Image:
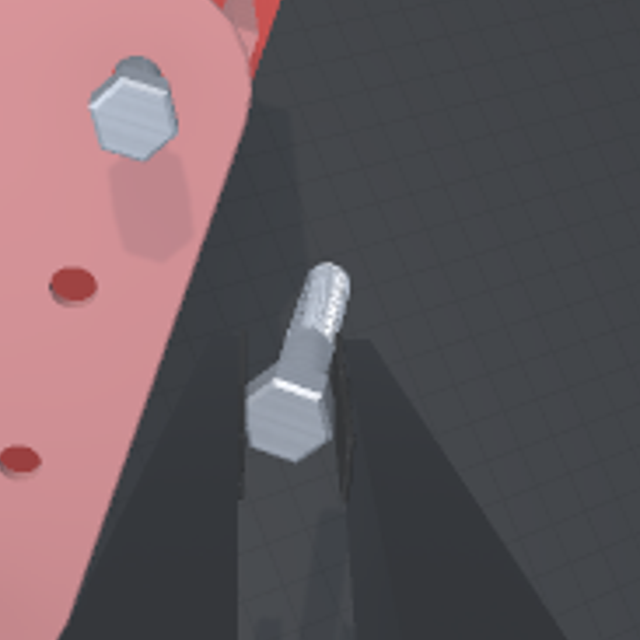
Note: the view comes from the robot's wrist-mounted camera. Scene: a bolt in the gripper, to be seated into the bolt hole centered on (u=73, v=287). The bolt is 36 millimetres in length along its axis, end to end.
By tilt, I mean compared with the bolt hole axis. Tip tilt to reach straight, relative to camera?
3° toward the camera.

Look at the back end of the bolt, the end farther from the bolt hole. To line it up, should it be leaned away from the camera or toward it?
Away

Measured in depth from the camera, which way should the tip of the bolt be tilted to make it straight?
Toward the camera

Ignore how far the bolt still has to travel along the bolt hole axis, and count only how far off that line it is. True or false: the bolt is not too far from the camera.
True

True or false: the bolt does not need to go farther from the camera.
False

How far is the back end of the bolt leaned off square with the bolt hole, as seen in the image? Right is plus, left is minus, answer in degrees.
-13°

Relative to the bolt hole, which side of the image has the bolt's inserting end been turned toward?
Right

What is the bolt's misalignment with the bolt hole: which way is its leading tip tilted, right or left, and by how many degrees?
Right, 13 degrees

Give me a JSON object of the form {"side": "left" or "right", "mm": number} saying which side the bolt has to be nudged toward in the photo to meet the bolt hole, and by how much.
{"side": "left", "mm": 34.1}

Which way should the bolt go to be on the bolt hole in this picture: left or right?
left
